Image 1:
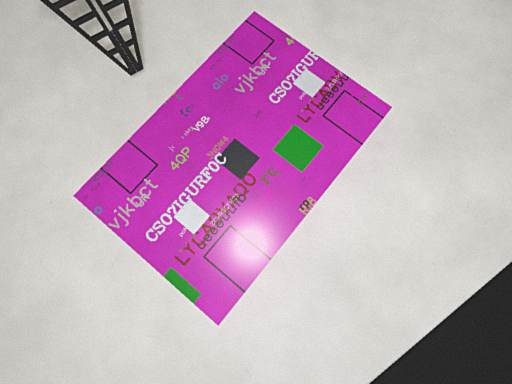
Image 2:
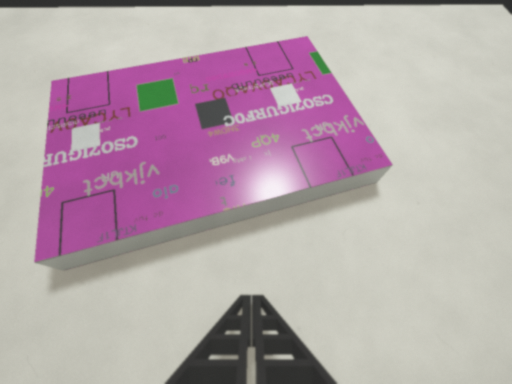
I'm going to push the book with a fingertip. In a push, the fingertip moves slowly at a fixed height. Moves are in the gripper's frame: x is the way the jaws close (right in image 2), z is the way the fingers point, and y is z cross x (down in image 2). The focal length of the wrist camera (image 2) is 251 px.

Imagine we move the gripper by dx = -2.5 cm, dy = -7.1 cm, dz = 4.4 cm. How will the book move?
It slides along with almost no turn.

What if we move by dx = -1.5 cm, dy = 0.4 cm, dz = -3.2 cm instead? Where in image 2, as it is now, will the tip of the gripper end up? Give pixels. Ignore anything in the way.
(212, 348)

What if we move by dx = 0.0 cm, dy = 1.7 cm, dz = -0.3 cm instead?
(251, 331)
